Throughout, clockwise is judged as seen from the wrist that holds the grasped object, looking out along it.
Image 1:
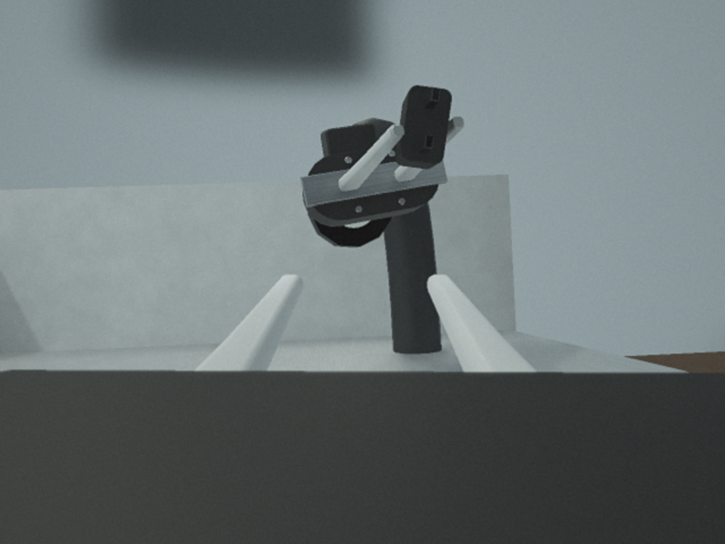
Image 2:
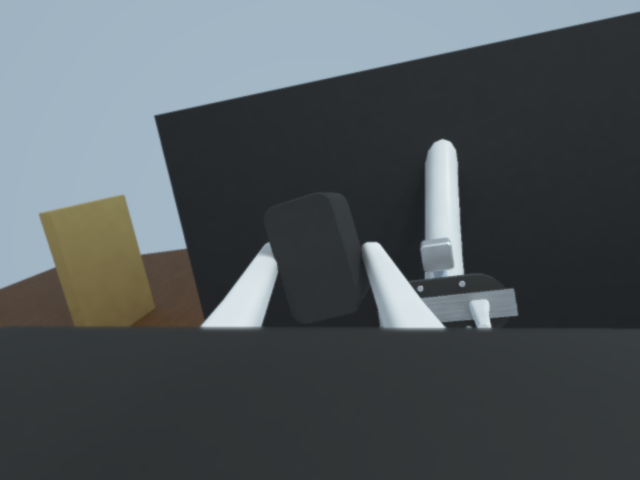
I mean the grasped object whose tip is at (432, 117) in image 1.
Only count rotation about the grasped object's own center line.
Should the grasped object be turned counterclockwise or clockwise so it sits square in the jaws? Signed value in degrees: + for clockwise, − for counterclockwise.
17
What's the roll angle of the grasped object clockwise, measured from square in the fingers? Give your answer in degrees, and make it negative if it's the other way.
-17
